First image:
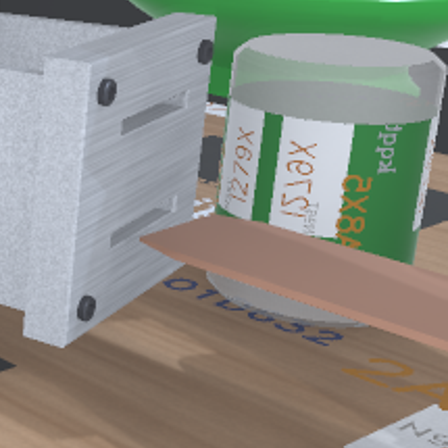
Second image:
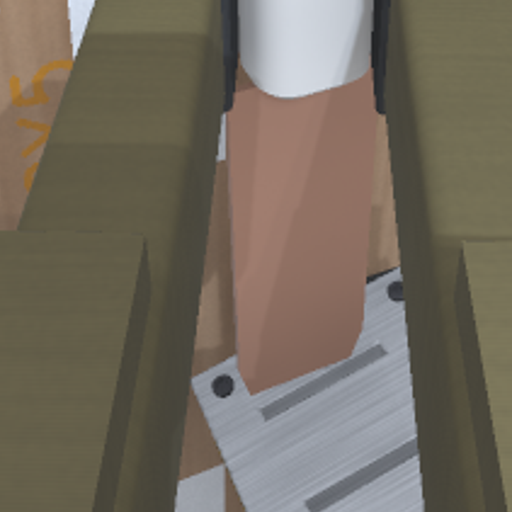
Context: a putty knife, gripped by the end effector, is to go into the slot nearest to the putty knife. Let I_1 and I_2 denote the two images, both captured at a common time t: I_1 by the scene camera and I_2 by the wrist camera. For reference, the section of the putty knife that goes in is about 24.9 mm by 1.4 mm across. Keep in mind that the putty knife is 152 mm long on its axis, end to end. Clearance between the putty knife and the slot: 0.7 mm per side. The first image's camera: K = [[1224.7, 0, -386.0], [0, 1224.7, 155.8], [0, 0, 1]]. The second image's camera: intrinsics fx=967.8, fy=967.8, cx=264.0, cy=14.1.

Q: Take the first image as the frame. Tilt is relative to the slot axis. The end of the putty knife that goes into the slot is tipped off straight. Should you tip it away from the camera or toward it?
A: toward
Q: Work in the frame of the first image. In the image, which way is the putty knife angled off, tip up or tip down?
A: Tip up
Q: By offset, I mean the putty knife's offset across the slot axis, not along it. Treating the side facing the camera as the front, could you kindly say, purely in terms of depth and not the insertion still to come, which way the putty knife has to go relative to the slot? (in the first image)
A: Toward the front
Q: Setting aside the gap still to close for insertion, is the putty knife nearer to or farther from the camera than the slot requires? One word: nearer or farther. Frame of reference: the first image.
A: farther
